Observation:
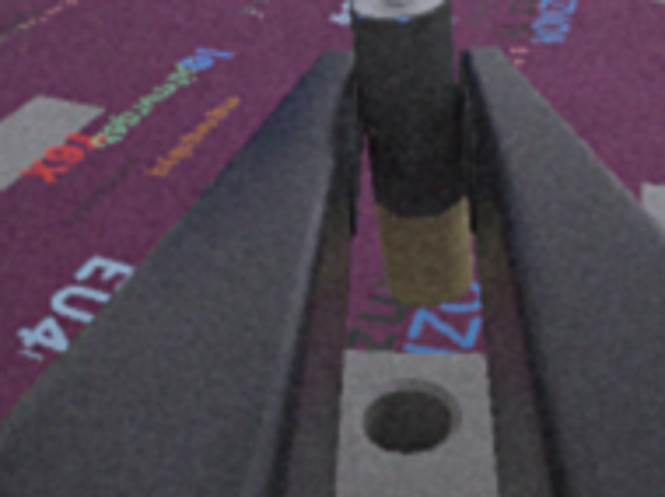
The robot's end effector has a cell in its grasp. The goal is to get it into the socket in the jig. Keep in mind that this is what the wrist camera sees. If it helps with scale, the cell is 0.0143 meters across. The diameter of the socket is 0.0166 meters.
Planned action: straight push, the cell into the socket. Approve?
No. Tilt the cell's top 5° to the right, pivoting on its lower end. Shift the cell 4.1 mm to the left and 2.8 mm toward the viewer. Then slide it straight in.
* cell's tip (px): (429, 281)
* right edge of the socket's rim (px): (453, 414)
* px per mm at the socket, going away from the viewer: 3.9
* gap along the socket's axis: 30.6 mm
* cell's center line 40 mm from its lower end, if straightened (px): (428, 63)
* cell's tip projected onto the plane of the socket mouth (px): (429, 404)
